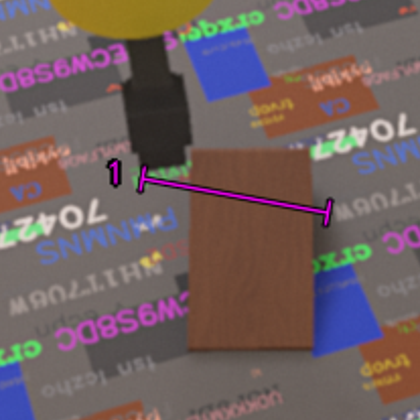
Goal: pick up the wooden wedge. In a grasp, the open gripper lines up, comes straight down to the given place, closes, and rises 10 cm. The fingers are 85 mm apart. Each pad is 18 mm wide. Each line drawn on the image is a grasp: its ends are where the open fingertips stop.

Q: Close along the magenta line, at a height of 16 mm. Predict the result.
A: It's held firmly, and lifts cleanly.
